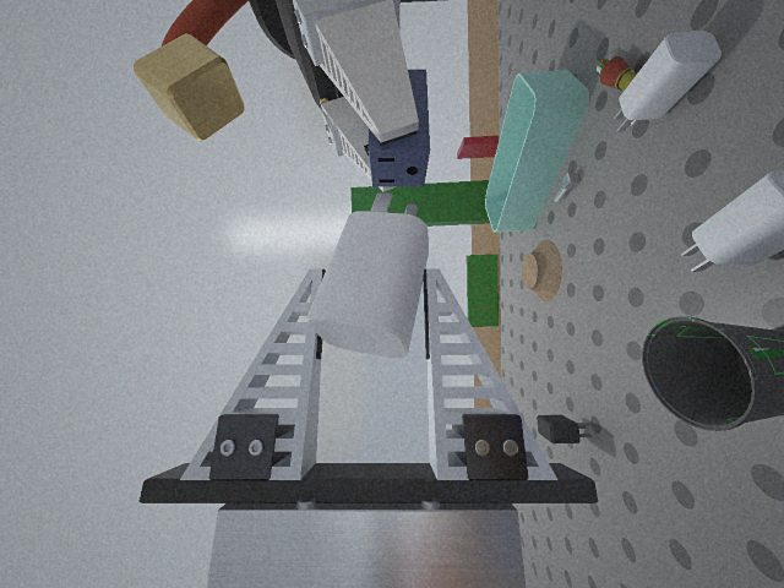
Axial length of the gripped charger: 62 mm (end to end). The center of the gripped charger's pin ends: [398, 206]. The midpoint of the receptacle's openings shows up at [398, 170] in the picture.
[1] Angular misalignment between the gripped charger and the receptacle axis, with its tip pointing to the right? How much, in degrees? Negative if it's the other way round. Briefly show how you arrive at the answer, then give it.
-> Tip at [398, 206]
50 mm back along its center line: [368, 308]
If it were straight, that would be at [399, 321]
The difference has a component of 30.1 px to the left
At about 2.76 px/mm, that's 30.1 / 2.76 = 10.9 mm
Its back end leans asin(10.9 / 50) = 13° that way, so its tip points to the right
So: 13

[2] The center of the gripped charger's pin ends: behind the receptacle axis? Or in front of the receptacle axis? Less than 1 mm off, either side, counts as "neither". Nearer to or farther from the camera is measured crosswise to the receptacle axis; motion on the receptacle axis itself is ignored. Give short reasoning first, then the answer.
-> Tip at [398, 206], receptacle at [398, 170]
Gap along the axis ≈ 14.2 mm
Pushed straight in, it lands at [398, 178]
Its miss has a component of 7.6 px away from the viewer
Scale that way ≈ 1.59 px/mm
Offset = 7.6 / 1.59 = 4.8 mm
So: Behind

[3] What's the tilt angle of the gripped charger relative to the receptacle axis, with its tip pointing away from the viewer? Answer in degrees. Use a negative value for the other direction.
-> 13

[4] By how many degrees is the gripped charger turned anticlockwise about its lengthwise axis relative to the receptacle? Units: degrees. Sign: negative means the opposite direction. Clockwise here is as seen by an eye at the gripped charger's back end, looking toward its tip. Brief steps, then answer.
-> Across its tip, its midline runs from [380, 205] to [417, 207]
Matched to the receptacle, that would run from [380, 202] to [417, 209]
So it's rolled about 9° anticlockwise
So: 9
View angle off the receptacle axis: 50 degrees
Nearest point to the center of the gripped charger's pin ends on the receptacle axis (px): [398, 199]
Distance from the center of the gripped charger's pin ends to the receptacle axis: 4.8 mm
